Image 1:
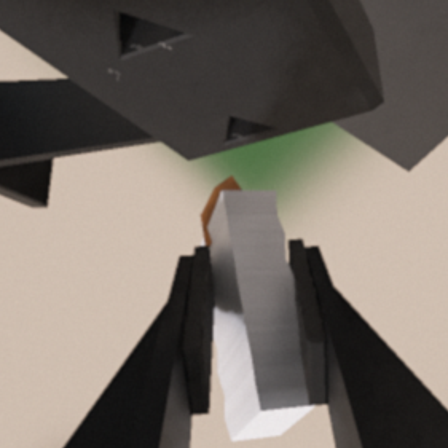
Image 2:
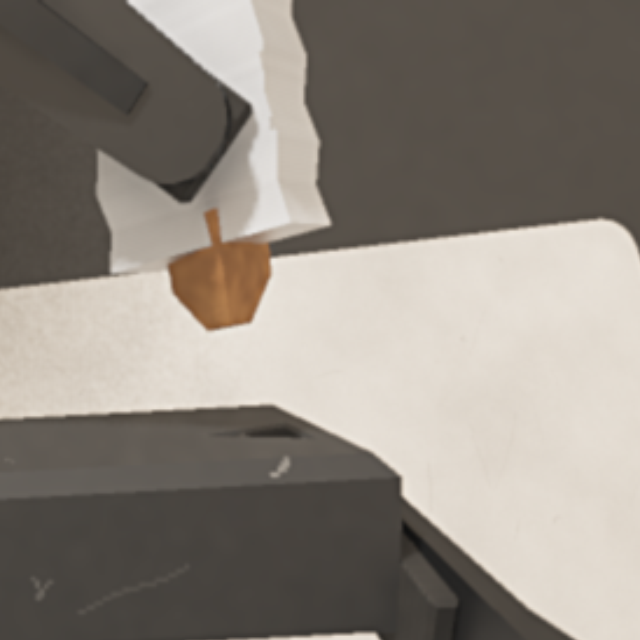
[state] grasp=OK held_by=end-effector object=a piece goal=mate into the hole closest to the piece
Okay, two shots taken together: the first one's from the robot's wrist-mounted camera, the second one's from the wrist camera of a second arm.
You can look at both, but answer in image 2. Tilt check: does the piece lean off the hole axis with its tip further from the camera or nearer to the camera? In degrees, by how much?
Nearer, 6°

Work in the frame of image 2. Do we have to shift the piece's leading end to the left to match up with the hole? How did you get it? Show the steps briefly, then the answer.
Tip at [229, 327], hole at [268, 432]
Gap along the axis ≈ 10.6 mm
Pushed straight in, it lands at [230, 437]
Its miss has a component of 38.3 px to the left
Scale that way ≈ 10.32 px/mm
Offset = 38.3 / 10.32 = 3.7 mm
Answer: No

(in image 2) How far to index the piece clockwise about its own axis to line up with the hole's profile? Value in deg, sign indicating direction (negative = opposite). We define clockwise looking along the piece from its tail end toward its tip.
-39

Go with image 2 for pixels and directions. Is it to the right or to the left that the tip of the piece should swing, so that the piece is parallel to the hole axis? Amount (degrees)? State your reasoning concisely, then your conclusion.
Tip at [229, 327]
20 mm back along its center line: [195, 112]
If it were straight, that would be at [229, 102]
The difference has a component of 34.7 px to the left
At about 11.11 px/mm, that's 34.7 / 11.11 = 3.1 mm
Its tail end leans asin(3.1 / 20) = 9° that way, so its tip points to the right
Answer: Left, 9°

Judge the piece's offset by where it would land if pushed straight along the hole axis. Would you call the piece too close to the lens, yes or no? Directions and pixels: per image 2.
Yes

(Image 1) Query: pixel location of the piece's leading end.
[228, 183]

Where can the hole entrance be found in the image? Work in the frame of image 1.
[244, 130]

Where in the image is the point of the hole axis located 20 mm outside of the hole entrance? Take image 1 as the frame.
[256, 240]

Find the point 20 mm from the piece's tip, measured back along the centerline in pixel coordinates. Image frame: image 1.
[247, 292]

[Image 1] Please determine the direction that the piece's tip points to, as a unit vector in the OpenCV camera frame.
[-0.18, -0.92, 0.36]

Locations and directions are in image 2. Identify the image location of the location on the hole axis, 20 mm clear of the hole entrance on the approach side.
[269, 223]

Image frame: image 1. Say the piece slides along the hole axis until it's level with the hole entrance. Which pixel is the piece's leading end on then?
[222, 124]

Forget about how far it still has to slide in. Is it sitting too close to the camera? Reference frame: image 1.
Yes
